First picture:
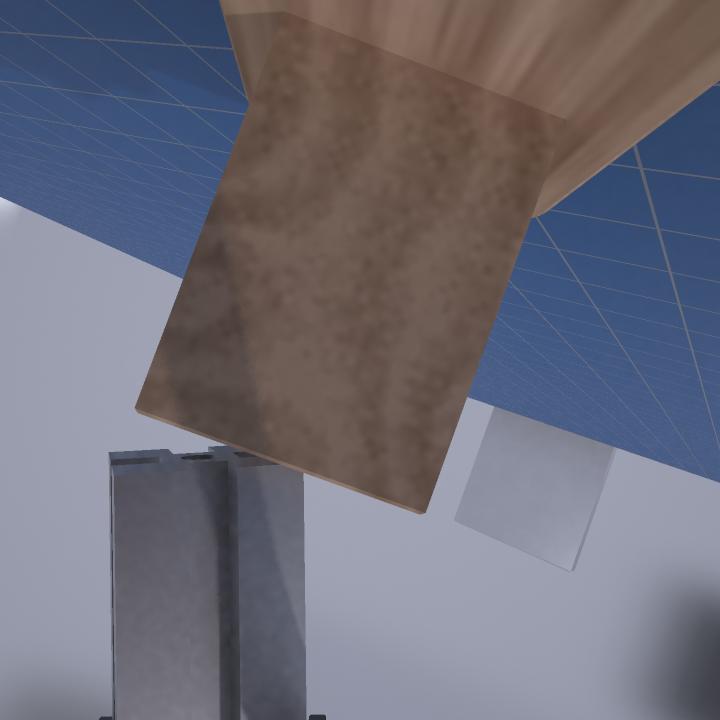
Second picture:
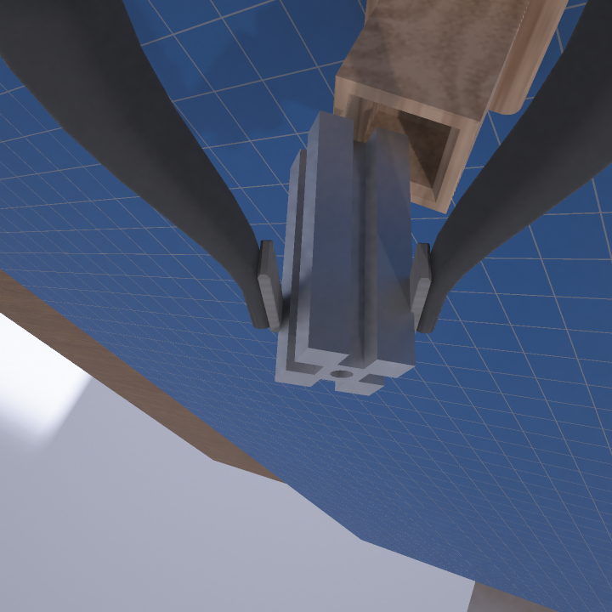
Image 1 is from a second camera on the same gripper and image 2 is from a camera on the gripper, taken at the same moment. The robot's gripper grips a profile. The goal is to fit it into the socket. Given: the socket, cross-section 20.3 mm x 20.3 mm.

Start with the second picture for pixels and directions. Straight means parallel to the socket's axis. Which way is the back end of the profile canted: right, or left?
It's canted right.

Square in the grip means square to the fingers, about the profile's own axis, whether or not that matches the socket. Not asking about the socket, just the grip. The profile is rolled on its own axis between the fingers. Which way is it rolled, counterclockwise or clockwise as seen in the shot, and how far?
Clockwise, 21°

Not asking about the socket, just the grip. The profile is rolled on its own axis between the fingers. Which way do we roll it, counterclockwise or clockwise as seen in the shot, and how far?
Counterclockwise, 21°

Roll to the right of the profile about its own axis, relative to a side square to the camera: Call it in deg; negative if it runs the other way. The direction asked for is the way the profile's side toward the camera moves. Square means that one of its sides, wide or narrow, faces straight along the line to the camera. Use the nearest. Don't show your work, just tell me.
21

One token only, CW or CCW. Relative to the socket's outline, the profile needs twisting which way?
CCW

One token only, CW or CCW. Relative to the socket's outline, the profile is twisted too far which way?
CW

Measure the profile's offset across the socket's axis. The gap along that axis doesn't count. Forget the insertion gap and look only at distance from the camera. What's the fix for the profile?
Move it toward the camera.

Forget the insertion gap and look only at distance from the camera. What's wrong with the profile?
Too far from the camera.

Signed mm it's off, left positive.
9 mm

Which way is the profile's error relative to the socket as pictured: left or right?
Left

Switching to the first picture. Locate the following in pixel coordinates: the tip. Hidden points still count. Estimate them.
(199, 457)

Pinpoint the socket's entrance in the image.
(288, 449)

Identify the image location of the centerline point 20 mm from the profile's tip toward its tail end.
(201, 623)

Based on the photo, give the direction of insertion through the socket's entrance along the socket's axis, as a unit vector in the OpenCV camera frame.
[0.34, -0.94, 0.04]

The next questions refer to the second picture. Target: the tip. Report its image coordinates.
(346, 152)

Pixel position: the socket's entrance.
(394, 151)

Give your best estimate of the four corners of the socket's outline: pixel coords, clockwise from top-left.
(355, 103), (448, 133), (429, 195), (348, 167)

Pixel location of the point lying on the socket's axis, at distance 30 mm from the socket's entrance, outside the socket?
(344, 257)

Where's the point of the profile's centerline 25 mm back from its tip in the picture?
(344, 250)

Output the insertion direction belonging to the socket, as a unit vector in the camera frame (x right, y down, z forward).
[0.40, -0.82, 0.42]

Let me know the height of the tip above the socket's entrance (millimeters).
4

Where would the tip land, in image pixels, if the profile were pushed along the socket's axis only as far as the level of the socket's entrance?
(354, 138)

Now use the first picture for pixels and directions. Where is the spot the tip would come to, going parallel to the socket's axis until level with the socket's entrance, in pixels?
(212, 421)
